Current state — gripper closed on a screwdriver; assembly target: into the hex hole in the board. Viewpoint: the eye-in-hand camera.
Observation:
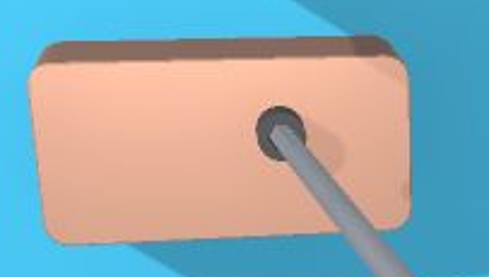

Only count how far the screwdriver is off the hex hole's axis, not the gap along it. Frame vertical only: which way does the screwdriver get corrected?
Toward the bottom

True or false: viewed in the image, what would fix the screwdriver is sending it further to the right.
True

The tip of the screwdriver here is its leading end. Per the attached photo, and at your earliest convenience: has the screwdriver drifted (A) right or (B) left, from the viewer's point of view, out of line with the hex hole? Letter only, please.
B

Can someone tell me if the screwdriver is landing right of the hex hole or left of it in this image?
It's landing left of it.

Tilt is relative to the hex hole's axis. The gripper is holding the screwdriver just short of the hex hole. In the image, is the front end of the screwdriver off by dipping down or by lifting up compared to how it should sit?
up

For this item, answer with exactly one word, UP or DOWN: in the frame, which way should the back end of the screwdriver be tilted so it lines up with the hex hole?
UP

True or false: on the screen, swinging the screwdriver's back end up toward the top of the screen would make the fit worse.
False

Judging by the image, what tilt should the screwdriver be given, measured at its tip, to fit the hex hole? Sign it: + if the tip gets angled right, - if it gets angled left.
11.2°

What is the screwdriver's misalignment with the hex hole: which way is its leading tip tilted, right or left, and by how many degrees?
Left, 11.2 degrees
